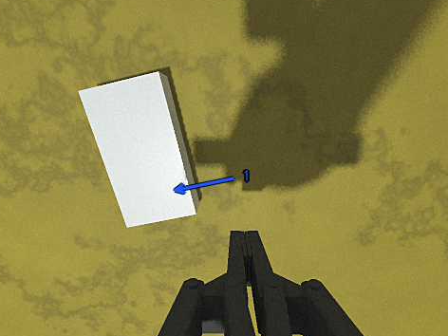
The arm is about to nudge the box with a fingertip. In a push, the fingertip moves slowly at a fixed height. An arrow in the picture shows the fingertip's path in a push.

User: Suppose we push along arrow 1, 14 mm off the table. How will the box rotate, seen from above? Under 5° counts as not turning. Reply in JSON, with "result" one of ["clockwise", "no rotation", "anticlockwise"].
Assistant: {"result": "clockwise"}
